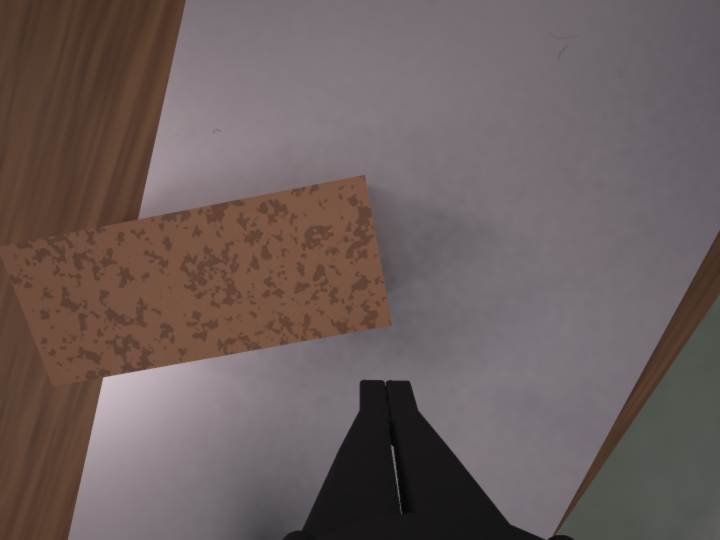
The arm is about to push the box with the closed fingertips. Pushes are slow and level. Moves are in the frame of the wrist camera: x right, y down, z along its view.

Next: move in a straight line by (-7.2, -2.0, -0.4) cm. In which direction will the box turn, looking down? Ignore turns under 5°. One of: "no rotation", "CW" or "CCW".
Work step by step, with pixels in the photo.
The push goes from (384, 390) to (178, 336).
In the photo, it goes mostly left.
The center of mass is at (223, 275). Projected to the push's height, it's at (211, 280).
The push's line passes below the center of mass.
Pushing left, below the center of mass, turns it clockwise.
Answer: CW

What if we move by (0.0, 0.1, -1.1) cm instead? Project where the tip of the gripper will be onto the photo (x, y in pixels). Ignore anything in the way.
(387, 405)

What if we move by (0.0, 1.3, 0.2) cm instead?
(384, 423)

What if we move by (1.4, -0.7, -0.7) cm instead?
(426, 376)

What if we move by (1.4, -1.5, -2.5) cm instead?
(441, 370)

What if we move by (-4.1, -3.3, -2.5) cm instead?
(244, 305)

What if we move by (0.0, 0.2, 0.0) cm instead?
(384, 395)
